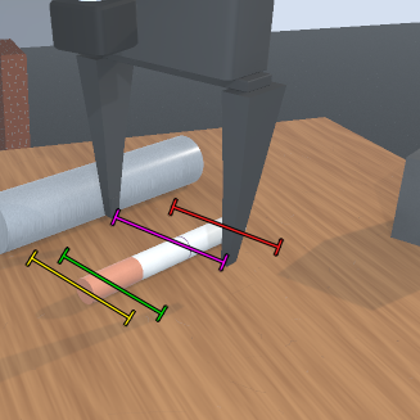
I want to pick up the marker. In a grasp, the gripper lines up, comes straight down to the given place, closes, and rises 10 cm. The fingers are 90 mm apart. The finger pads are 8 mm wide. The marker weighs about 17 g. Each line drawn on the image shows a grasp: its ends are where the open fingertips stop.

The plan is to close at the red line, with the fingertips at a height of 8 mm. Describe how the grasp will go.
It's held firmly, and lifts cleanly.
